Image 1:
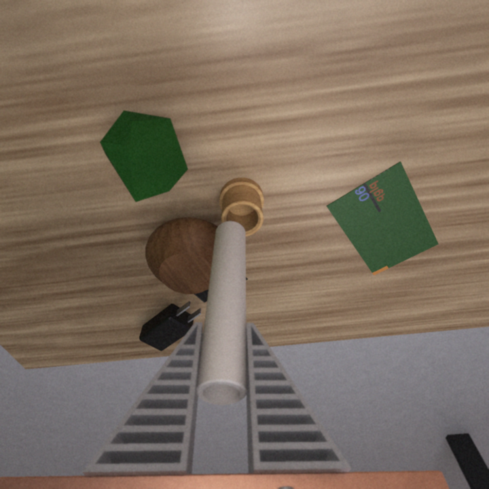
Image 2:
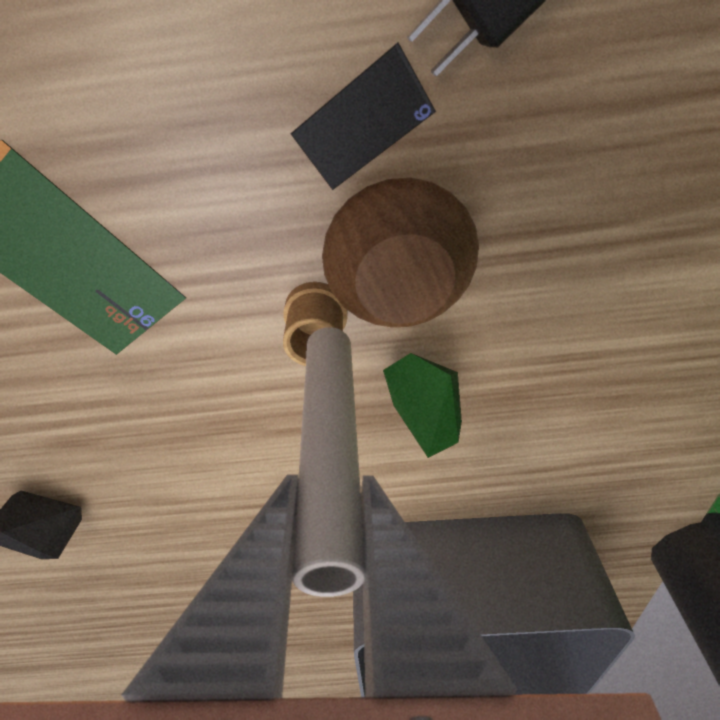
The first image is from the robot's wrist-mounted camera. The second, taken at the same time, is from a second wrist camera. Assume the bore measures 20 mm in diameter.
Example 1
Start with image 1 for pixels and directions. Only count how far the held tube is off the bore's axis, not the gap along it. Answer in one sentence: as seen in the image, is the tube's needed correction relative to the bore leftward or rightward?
Its needed correction is rightward.

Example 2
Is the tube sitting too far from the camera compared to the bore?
Yes

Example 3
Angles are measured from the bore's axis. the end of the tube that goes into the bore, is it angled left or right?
right

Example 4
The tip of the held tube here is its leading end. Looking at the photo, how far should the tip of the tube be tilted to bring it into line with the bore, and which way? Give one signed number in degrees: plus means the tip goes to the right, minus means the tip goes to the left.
-2°
